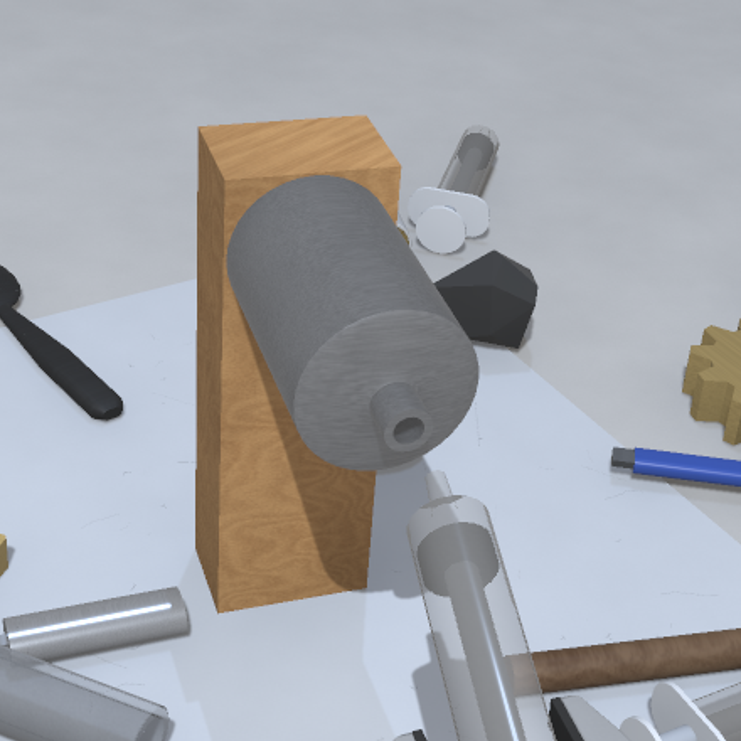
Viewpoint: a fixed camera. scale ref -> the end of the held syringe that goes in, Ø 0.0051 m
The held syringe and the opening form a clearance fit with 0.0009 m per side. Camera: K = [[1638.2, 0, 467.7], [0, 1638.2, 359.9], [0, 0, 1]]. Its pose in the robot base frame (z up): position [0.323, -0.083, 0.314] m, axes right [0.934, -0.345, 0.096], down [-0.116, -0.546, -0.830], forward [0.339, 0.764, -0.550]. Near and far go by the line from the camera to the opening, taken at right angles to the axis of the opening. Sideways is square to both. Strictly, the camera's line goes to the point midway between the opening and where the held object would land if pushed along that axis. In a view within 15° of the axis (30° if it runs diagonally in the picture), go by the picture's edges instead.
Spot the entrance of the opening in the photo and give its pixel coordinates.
[408, 430]
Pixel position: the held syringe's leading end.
[435, 477]
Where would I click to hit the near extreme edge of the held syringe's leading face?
[431, 471]
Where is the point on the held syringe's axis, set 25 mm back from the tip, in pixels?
[462, 575]
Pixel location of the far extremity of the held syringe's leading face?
[438, 483]
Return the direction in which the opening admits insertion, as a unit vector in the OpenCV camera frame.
[-0.35, -0.55, 0.76]
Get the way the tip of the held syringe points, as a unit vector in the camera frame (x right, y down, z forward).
[-0.21, -0.69, 0.69]
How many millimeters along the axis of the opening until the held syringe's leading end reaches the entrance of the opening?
20.2 mm
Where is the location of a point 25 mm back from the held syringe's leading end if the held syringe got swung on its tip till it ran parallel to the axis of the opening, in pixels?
[479, 557]
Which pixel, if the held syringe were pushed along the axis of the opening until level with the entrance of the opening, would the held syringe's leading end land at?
[403, 418]
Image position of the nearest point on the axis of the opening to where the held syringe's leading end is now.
[441, 489]
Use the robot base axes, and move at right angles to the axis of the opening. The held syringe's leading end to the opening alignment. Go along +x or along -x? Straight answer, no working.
+x
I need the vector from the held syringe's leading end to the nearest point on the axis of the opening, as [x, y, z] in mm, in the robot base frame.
[1.5, 0.0, -3.4]
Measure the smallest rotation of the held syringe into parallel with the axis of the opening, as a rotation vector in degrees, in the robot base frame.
[-10, 0, 7]
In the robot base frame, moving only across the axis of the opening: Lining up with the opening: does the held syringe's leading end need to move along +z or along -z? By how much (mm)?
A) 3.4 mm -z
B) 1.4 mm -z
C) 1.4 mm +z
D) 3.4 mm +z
A
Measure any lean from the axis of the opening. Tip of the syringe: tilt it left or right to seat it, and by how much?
Left by 10°
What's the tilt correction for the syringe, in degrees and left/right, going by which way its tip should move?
10° left
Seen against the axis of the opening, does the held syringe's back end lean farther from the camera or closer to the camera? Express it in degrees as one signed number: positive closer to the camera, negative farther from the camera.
-6
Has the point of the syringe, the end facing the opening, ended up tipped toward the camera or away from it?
Toward the camera
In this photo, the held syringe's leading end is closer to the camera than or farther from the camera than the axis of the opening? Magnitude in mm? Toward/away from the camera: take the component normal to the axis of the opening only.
3.7 mm closer
